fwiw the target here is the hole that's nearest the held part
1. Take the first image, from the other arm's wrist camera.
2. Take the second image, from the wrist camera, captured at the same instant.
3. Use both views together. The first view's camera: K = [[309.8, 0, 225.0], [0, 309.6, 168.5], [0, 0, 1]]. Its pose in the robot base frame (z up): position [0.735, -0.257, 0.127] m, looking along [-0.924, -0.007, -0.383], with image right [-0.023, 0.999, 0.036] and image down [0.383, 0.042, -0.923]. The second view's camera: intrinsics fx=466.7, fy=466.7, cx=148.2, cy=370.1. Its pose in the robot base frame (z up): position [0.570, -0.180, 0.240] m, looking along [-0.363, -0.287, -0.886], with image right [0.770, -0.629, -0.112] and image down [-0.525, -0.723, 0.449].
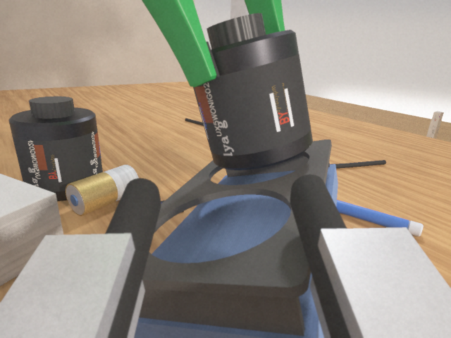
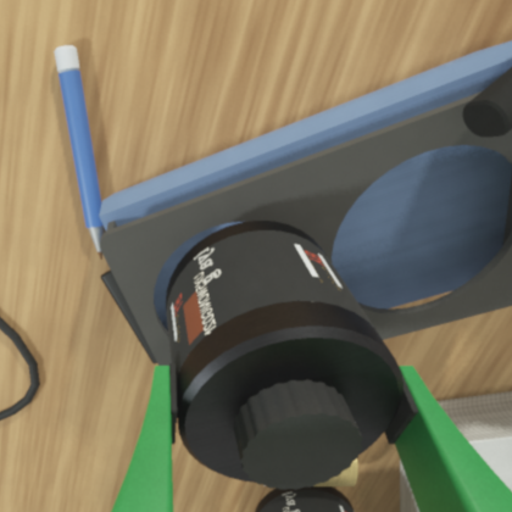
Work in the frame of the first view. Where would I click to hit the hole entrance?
(257,164)

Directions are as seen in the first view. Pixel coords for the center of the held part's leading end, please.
(262,151)

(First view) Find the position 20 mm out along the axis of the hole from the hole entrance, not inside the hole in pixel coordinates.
(251,136)

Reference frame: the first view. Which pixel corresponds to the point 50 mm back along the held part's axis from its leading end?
(244,71)

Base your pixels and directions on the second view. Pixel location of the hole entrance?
(234,299)

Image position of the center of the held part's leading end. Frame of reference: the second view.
(246,296)

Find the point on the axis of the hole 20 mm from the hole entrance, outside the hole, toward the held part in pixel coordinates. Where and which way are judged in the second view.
(241,328)

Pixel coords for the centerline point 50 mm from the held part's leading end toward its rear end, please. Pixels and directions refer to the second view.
(276,384)

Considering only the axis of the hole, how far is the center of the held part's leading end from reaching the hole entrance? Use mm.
10.2 mm

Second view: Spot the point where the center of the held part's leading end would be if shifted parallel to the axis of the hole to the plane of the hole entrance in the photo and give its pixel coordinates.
(242,282)

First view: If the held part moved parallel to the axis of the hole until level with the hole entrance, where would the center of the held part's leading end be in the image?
(265,166)

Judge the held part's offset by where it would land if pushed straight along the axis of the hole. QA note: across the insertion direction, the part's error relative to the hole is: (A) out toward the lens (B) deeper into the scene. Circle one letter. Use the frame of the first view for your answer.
A

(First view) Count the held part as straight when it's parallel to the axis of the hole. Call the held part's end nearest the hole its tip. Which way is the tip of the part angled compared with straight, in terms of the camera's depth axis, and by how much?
Away from the camera, 2°

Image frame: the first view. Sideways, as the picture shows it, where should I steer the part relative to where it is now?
Further left

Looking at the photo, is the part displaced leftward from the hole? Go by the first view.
No
